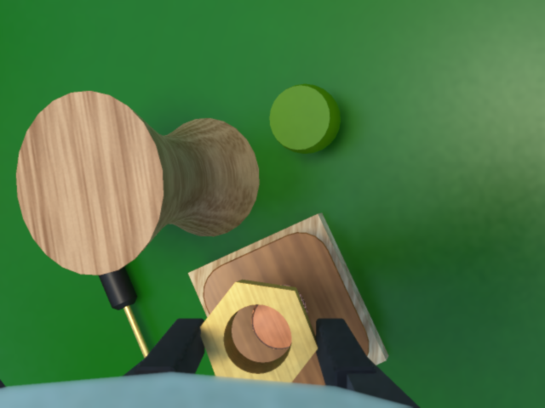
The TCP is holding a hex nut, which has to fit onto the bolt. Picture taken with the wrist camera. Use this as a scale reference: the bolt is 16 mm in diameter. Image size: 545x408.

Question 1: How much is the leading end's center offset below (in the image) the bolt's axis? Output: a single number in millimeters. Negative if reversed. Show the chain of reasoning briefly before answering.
Leading end at (262,330), bolt at (279,320)
Gap along the axis ≈ 1.8 mm
Pushed straight on, it lands at (262,329)
Its miss has a component of 9.0 px down in the image
Scale that way ≈ 3.73 px/mm
Offset = 9.0 / 3.73 = 2.4 mm
Final answer: +2.4
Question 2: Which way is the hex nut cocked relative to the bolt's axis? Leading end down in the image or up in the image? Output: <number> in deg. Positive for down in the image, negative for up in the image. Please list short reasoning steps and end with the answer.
Leading end at (262,330)
10 mm back along its center line: (258,336)
If it were straight, that would be at (260,336)
The difference has a component of 0.3 px down in the image
At about 4.06 px/mm, that's 0.3 / 4.06 = 0.1 mm
Its tail end leans asin(0.1 / 10) = 1° that way, so its leading end points up in the image
Final answer: -1
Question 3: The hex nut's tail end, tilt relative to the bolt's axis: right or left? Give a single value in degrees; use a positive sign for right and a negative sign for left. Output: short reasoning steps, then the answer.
Leading end at (262,330)
10 mm back along its center line: (258,336)
If it were straight, that would be at (260,336)
The difference has a component of 1.4 px left
At about 3.99 px/mm, that's 1.4 / 3.99 = 0.4 mm
Its tail end leans asin(0.4 / 10) = 2° that way, so its leading end points right
Final answer: -2
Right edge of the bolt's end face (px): (306,321)
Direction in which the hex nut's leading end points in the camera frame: [0.07, 0.09, 0.99]
